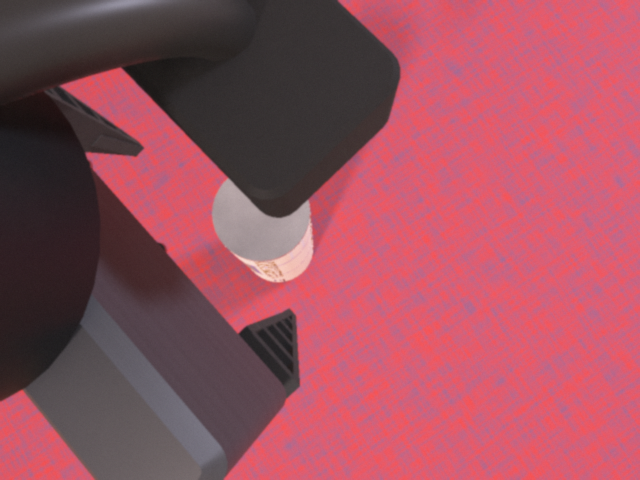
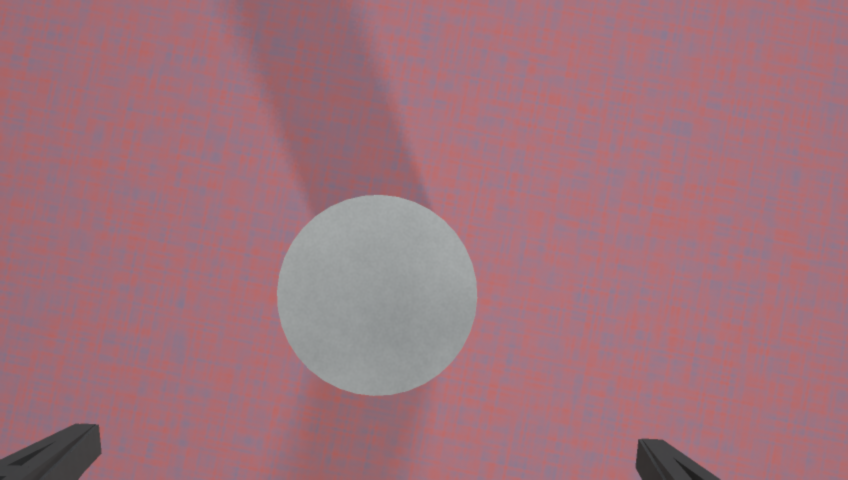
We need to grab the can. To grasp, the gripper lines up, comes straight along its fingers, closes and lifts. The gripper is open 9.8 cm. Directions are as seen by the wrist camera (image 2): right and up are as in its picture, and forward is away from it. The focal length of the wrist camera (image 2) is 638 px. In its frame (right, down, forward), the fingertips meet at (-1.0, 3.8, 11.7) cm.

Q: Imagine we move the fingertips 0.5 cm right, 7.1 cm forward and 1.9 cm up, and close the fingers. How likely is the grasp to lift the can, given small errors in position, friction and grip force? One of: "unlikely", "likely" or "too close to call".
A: likely
